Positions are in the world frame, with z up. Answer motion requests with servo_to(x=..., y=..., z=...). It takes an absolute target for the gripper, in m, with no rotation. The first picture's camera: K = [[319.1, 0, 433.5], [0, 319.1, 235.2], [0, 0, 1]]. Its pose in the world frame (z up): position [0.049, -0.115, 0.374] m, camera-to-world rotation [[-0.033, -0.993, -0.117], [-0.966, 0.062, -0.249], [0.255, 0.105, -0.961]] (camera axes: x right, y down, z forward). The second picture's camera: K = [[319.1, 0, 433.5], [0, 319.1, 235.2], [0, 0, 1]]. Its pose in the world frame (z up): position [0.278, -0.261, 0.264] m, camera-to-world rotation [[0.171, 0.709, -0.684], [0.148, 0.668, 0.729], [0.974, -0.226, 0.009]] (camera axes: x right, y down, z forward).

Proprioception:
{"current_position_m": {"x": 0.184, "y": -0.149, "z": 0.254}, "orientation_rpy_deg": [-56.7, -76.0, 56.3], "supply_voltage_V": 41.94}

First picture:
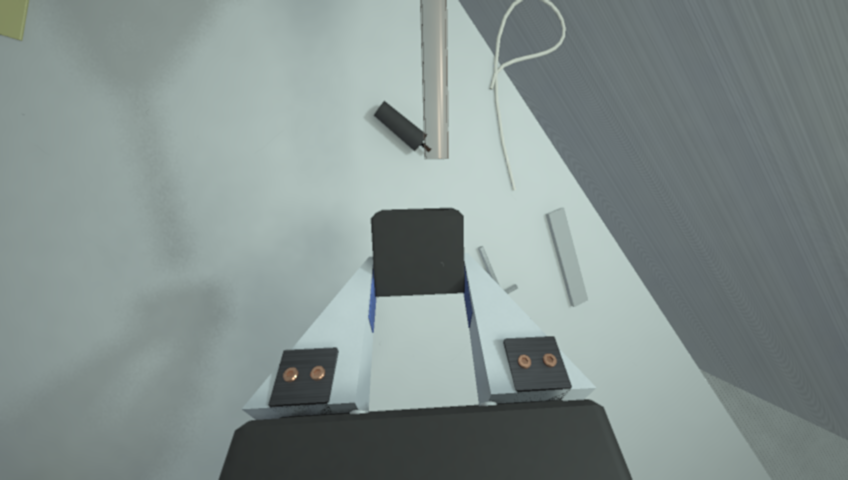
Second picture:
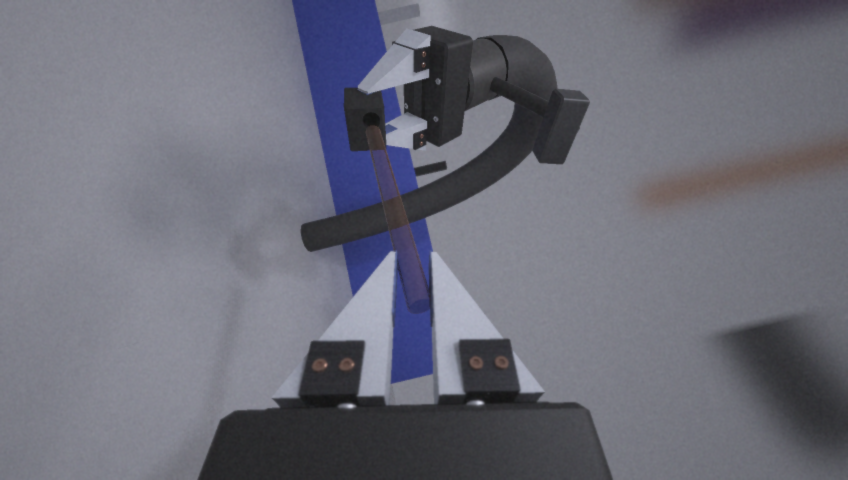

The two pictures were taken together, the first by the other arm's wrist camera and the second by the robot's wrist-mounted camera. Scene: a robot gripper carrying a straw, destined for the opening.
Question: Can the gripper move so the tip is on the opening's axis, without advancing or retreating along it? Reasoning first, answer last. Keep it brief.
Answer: Now at {"x": 0.184, "y": -0.149, "z": 0.254}
Move by {"x": 0.000, "y": 0.002, "z": -0.001}
x: 0.184 + 0.000 = 0.184
y: -0.149 + 0.002 = -0.147
z: 0.254 - 0.001 = 0.253
Answer: servo_to(x=0.184, y=-0.147, z=0.253)
